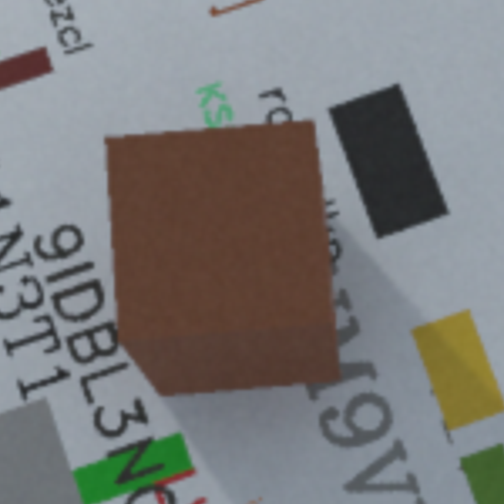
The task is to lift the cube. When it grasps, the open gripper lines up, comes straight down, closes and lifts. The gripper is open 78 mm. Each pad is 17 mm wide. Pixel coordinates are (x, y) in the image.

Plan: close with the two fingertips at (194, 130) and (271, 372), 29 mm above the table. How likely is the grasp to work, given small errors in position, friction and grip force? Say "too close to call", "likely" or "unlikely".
too close to call
